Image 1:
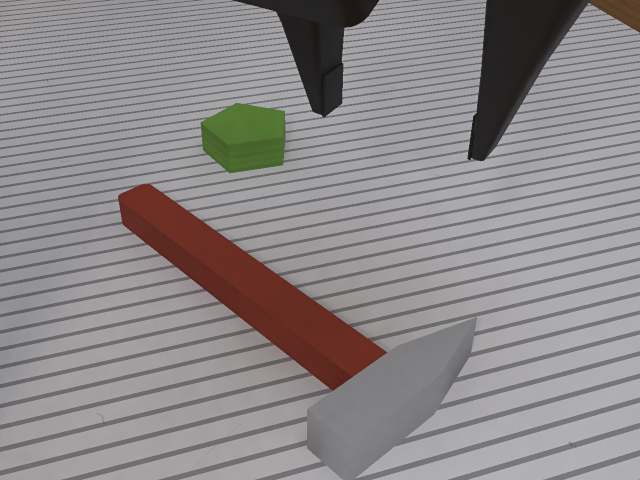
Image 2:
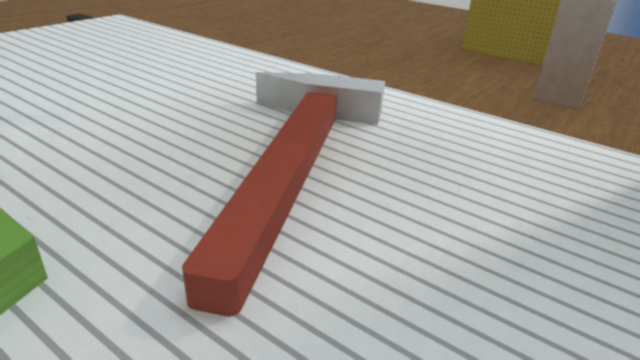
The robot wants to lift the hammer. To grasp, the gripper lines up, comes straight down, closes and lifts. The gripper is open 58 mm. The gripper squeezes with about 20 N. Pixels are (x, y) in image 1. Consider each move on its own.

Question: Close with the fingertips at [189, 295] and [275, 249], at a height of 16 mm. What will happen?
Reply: It swings in the fingers, since they grip too far from its center of mass.

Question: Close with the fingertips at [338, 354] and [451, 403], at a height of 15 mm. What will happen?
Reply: A finger hits the hammer on the way in.

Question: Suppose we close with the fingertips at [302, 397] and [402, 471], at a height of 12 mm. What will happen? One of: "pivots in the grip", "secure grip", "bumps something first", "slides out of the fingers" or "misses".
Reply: secure grip
